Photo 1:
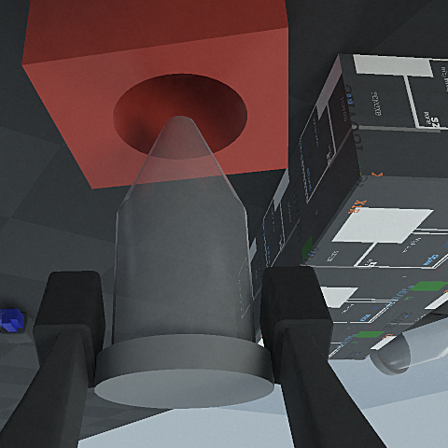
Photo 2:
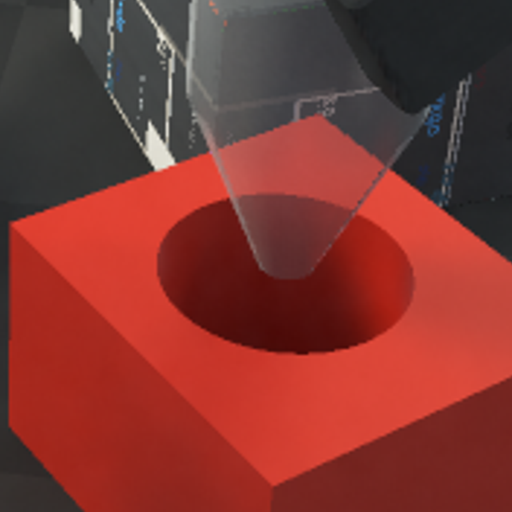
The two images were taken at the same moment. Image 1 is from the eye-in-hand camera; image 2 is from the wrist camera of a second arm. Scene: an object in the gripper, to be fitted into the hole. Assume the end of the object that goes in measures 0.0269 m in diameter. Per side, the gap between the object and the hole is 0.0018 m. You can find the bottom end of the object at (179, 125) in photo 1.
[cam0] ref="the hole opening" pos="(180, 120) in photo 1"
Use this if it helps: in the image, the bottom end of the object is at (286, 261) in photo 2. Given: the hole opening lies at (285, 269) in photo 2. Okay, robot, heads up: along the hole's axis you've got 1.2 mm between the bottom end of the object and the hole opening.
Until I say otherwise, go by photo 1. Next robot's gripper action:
It's lined up and straight, so push it straight in.
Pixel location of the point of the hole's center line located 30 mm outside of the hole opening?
(182, 239)
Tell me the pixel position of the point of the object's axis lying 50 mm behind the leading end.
(183, 339)
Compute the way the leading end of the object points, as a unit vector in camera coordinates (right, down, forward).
[-0.01, -0.90, 0.44]
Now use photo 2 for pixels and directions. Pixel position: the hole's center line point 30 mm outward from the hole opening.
(310, 53)
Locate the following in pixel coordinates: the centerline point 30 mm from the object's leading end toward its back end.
(312, 44)
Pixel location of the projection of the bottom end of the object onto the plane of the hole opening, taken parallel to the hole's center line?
(285, 269)
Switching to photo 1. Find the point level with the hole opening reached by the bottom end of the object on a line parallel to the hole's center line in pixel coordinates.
(179, 120)
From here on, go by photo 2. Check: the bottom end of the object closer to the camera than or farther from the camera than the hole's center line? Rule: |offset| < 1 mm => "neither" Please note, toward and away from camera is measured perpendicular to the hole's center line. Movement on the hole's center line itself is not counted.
neither
